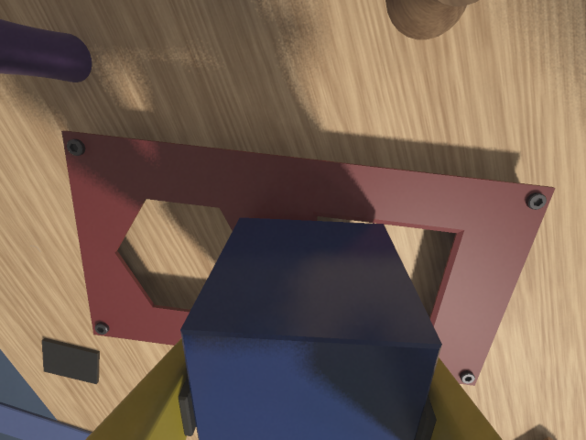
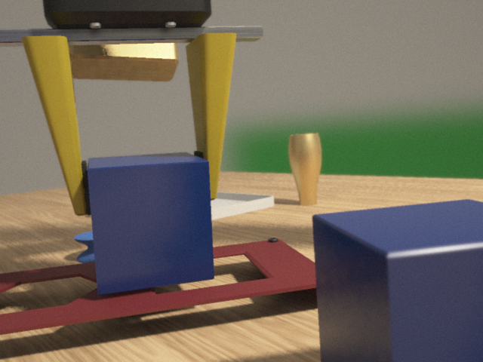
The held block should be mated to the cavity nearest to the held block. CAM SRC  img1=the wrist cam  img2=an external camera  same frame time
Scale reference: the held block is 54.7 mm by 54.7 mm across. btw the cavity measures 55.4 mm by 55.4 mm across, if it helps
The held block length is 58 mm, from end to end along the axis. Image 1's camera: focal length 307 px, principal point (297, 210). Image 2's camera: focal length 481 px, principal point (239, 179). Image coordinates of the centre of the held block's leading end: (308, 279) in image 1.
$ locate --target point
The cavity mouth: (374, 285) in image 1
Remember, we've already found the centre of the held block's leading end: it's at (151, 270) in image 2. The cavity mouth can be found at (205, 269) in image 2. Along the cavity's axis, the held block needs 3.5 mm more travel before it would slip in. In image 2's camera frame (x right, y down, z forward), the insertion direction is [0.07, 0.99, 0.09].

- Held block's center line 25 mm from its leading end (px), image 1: (307, 323)
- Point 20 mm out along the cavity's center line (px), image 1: (383, 316)
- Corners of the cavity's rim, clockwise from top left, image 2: (150, 263), (243, 251), (269, 276), (155, 293)
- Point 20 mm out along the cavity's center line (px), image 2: (202, 233)
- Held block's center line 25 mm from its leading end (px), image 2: (148, 223)
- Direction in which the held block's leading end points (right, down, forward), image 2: [0.04, 0.99, 0.15]
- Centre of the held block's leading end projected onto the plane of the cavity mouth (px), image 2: (151, 276)
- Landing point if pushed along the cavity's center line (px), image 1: (308, 274)
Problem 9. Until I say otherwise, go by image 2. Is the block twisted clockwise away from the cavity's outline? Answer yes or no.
No
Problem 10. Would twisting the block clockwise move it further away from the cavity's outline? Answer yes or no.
No
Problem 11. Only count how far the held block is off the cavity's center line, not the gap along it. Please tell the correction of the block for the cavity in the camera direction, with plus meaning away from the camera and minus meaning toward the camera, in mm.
+1.0 mm
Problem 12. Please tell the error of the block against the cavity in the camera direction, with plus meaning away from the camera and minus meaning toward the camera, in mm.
-1.0 mm
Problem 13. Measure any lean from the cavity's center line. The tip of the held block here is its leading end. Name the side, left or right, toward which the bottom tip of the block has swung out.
left
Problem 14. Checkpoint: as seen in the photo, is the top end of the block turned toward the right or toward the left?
right
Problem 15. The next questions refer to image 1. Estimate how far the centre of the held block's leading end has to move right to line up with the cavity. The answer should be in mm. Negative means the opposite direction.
27.1
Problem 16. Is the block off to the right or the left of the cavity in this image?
The left
